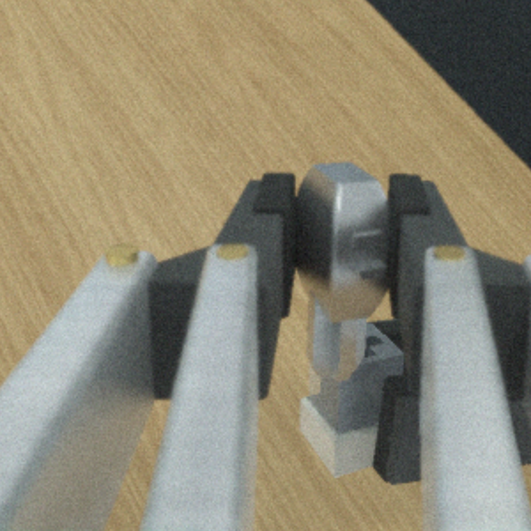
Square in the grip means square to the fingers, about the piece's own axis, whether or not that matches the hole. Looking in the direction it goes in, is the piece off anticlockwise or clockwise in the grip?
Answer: anticlockwise

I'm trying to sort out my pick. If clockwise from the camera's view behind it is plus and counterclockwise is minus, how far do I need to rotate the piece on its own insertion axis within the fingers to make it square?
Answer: 24°

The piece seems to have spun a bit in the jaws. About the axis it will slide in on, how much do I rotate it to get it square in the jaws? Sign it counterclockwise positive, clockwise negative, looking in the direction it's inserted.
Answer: -24°

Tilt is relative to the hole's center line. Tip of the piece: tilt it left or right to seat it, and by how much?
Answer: Right by 2°

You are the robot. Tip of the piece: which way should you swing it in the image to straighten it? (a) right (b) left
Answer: a

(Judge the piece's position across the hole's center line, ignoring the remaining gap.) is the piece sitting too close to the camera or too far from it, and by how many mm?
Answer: too close to the camera, 14.8 mm

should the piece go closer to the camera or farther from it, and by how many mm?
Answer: farther from the camera, 14.8 mm

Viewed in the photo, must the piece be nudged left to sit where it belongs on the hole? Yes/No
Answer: No

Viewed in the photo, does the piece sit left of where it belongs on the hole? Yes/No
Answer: Yes

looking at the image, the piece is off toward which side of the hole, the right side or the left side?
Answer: the left side
